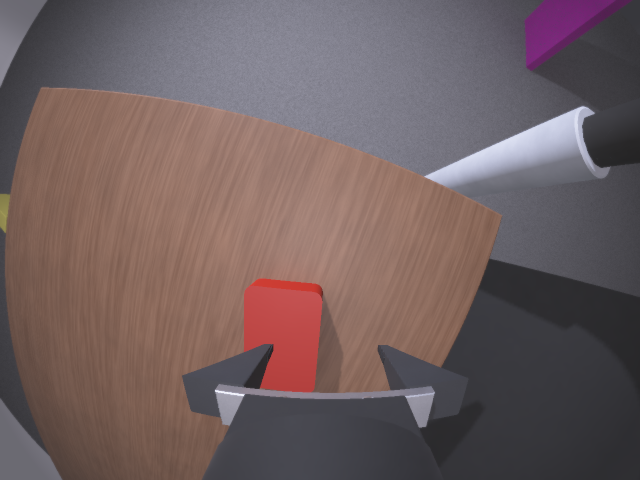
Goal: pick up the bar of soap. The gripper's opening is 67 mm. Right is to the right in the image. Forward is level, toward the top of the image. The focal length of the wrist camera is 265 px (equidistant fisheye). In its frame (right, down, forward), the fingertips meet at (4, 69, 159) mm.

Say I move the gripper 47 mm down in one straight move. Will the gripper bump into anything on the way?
Yes.

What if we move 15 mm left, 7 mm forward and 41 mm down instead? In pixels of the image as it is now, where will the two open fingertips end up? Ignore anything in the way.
(263, 315) and (349, 317)
